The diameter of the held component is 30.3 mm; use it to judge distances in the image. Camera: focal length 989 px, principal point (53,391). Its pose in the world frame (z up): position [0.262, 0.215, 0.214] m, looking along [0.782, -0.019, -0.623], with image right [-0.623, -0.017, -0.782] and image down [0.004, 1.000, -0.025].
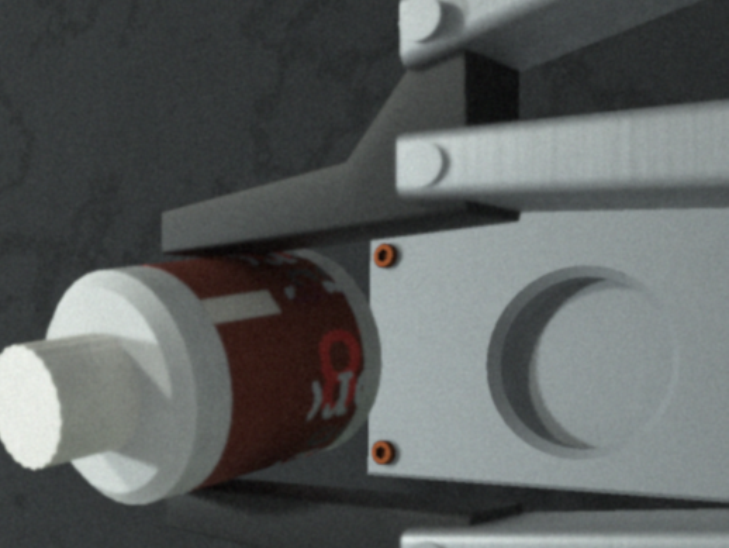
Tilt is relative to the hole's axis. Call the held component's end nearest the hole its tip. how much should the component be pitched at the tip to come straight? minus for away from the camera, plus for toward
+2°
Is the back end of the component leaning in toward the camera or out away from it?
toward
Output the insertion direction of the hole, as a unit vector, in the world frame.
[-0.09, 0.00, -1.00]
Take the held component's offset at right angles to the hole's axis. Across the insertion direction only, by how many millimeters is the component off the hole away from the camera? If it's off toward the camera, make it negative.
-3.3 mm
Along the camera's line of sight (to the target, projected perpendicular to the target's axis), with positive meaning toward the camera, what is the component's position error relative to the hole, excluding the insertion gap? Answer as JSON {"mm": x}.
{"mm": 3.3}
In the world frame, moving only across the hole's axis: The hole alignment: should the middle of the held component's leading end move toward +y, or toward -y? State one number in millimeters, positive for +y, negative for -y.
-1.5
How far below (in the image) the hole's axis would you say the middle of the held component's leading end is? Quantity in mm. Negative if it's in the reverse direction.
1.2
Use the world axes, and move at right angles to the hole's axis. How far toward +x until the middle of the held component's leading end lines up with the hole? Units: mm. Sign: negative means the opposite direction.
3.1
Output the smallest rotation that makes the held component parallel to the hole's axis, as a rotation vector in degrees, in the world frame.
[11, 1, -1]
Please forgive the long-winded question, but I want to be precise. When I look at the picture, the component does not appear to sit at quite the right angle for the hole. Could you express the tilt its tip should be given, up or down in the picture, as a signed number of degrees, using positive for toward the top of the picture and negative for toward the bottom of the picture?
-11°
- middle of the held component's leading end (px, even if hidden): (303,349)
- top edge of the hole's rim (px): (584,275)
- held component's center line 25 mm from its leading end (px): (179,375)
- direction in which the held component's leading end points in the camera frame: [0.81, -0.16, 0.56]
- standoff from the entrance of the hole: 80.1 mm
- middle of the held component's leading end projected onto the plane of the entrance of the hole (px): (591,369)
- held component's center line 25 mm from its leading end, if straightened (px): (175,340)
